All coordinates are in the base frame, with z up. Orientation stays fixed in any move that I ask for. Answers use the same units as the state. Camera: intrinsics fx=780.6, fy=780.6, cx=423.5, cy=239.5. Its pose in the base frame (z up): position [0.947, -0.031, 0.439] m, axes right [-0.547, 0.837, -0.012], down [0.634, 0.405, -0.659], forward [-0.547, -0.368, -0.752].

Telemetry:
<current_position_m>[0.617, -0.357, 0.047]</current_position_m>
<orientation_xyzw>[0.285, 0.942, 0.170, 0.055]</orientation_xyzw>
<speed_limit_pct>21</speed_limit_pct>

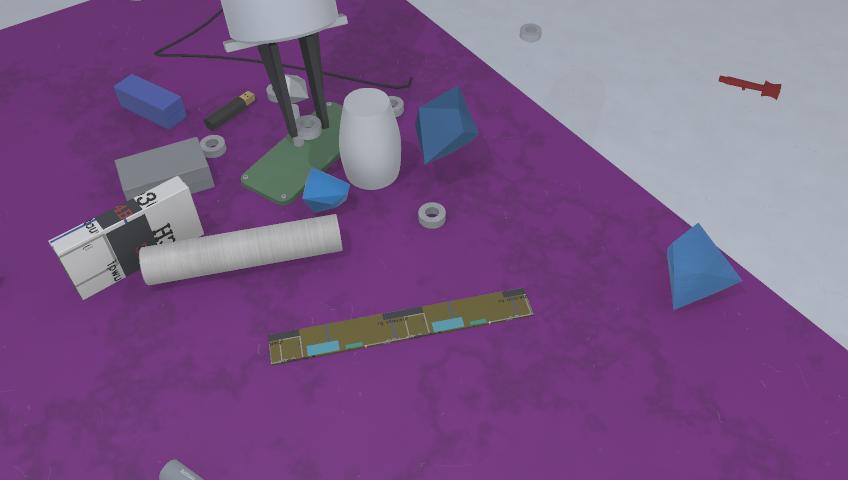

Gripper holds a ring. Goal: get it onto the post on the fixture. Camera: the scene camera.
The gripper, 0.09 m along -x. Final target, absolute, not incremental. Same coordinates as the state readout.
[0.527, -0.357, 0.047]
